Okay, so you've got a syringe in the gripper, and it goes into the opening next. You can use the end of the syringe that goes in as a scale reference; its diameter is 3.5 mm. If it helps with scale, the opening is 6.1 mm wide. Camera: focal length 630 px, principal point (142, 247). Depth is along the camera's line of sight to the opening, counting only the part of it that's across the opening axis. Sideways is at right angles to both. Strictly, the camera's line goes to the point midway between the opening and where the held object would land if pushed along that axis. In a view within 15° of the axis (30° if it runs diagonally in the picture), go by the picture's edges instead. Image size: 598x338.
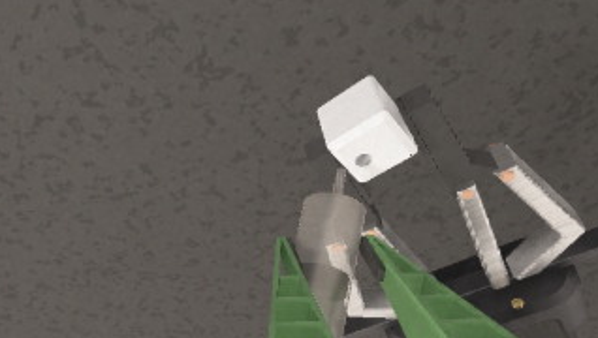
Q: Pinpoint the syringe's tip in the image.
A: (342, 170)
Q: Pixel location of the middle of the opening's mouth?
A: (363, 160)
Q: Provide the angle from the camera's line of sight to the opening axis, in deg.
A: 44.4 degrees
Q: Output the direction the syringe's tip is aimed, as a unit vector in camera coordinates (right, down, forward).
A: [0.28, -0.90, 0.33]
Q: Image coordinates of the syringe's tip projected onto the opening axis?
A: (368, 175)
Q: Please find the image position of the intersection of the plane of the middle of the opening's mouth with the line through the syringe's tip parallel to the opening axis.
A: (337, 155)
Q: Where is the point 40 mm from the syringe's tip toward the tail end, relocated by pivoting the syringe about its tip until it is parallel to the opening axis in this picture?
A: (368, 259)
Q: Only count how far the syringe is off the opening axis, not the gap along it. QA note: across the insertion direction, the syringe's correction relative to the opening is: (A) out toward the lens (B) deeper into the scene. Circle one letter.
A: B
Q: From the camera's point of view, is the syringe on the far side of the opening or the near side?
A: The near side
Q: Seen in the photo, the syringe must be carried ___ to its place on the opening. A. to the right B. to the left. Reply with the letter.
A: A
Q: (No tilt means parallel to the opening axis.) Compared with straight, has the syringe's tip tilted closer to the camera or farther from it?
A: Closer to the camera.
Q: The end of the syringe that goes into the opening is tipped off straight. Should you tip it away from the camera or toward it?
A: away
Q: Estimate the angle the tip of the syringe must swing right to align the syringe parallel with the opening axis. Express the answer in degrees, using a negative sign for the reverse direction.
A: -23.3
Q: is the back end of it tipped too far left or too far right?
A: left
